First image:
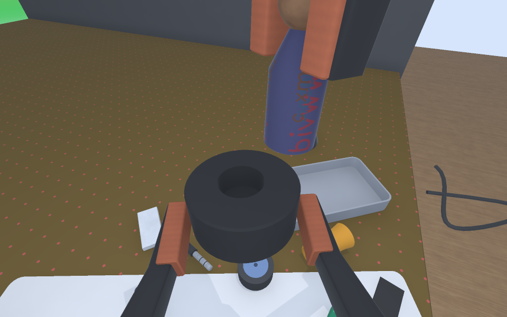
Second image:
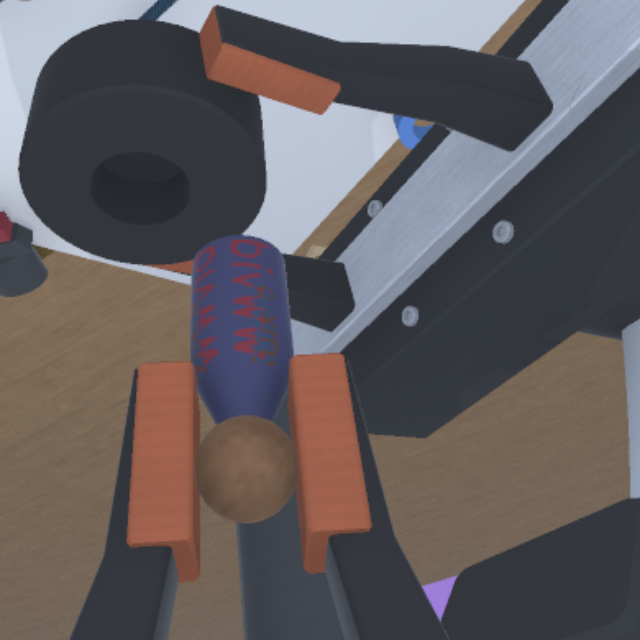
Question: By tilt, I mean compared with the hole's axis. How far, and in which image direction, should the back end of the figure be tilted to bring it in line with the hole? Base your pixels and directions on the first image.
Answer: 3° to the left
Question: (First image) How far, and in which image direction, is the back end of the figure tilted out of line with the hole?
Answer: 3° to the right
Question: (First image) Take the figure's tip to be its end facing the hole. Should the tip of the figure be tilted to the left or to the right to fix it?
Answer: The tip should be tilted to the right.
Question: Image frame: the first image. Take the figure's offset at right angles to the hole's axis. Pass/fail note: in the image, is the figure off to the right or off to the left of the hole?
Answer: Off to the right
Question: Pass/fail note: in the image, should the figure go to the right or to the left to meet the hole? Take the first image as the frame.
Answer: To the left
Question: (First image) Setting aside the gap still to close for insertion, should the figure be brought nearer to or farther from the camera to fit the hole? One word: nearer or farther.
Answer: farther
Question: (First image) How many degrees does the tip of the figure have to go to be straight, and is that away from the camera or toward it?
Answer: 2°, away from the camera
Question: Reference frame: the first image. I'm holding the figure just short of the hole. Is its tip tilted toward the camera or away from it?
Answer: Toward the camera.
